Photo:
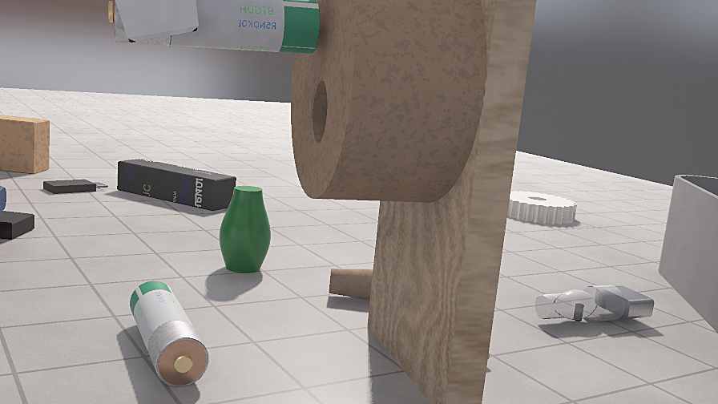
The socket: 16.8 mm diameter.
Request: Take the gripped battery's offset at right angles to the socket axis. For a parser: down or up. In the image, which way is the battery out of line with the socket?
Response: up
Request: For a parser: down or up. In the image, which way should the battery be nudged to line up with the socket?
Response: down
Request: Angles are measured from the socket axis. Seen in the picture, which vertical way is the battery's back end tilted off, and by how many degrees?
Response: Down, 1.9°
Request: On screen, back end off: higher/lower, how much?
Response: Lower, 1.9°
